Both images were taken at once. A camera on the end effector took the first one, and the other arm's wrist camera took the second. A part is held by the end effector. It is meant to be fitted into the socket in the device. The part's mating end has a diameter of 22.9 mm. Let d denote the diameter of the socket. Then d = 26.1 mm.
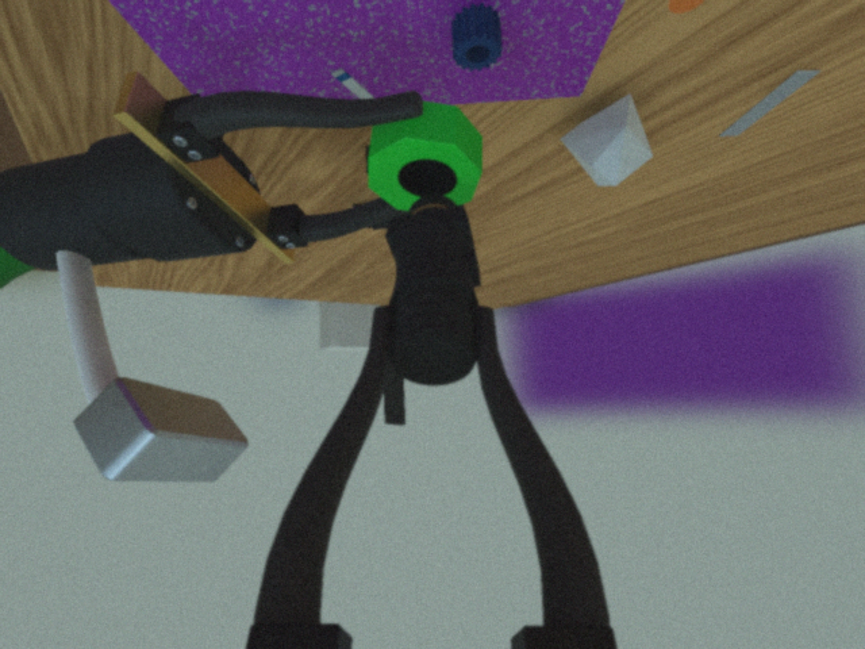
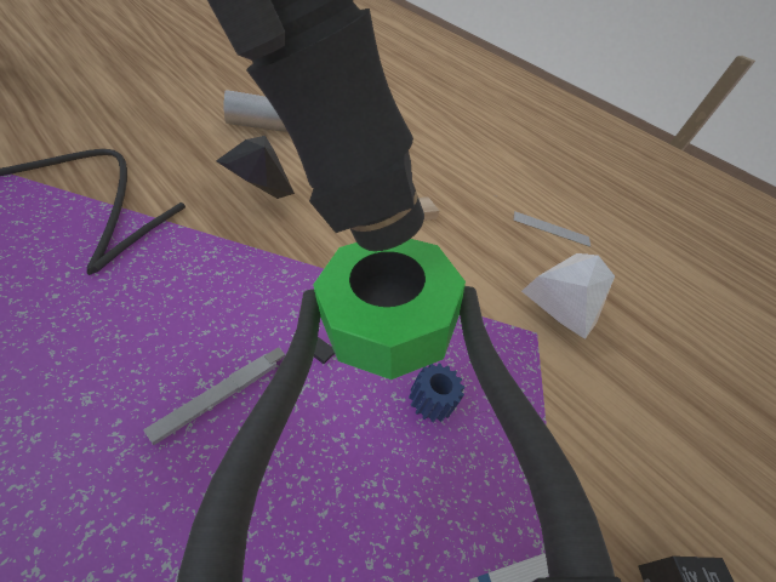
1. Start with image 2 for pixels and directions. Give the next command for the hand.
Tilt the part's back end 20 degrees right and 8 degrees towards the camera, pivoting on its tip. Shift the part 1.4 mm left and 3.7 mm towards the camera. Then slide it straight in.
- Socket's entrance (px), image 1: (427, 179)
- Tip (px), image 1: (434, 216)
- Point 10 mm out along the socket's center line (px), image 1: (426, 198)
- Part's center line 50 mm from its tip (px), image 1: (433, 302)
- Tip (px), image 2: (390, 228)
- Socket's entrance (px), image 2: (387, 277)
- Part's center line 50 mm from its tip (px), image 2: (315, 59)
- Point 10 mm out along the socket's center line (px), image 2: (386, 256)
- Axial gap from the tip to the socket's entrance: 18.4 mm
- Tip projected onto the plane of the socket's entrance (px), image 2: (391, 269)
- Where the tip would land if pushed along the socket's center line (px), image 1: (436, 180)
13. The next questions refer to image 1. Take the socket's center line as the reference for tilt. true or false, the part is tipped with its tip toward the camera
false
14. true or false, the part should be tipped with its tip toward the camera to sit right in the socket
true
